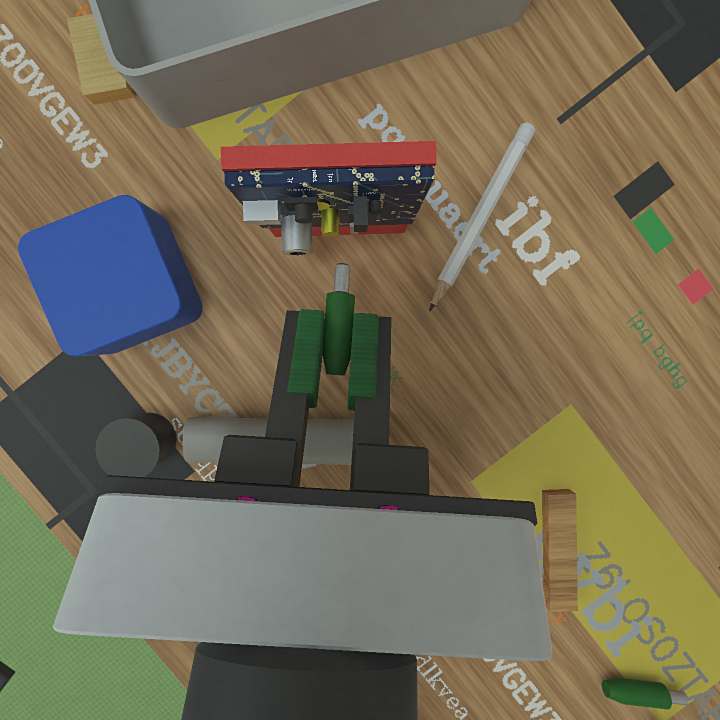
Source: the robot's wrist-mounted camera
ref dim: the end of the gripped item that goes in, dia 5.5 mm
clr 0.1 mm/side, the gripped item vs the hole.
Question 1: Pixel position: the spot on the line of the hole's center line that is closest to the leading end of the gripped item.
(298, 267)

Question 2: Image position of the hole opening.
(297, 253)

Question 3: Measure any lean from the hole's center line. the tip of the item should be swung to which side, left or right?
left

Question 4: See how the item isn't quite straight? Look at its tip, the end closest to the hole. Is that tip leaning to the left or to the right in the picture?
Right

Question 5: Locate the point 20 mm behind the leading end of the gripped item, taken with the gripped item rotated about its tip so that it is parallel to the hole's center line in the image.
(344, 321)

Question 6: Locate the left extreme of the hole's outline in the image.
(289, 253)

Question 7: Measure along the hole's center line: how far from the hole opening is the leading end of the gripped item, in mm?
5 mm

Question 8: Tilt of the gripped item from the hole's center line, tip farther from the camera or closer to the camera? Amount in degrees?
5° farther

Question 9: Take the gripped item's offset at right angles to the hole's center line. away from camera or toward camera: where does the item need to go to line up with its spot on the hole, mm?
away from camera, 4 mm

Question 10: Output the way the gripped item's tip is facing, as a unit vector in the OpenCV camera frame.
[0.06, -1.00, 0.05]

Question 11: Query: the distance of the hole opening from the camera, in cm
15.2 cm

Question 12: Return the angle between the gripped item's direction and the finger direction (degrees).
26

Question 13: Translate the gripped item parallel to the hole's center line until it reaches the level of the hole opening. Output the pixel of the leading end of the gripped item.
(342, 250)

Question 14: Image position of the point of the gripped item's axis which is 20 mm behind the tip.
(339, 320)

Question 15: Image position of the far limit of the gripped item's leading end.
(342, 265)

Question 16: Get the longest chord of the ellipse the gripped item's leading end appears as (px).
11

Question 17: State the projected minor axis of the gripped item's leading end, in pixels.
3

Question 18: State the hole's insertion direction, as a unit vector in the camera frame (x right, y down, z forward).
[-0.03, -1.00, -0.05]

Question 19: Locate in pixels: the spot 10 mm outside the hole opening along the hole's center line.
(298, 281)

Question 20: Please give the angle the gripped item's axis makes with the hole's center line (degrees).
8
